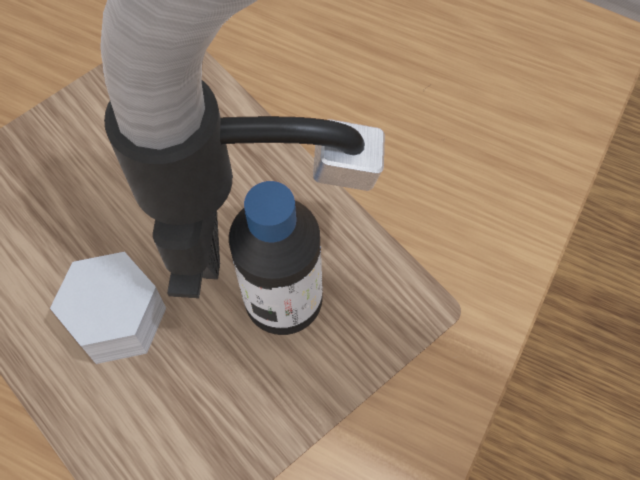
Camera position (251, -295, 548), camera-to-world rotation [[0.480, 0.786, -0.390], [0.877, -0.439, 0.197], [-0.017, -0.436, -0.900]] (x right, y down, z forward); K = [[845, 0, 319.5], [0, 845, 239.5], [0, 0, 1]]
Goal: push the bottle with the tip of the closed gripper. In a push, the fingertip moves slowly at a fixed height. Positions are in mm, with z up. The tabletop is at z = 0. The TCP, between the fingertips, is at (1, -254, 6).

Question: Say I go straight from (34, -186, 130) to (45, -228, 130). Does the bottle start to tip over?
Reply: Yes
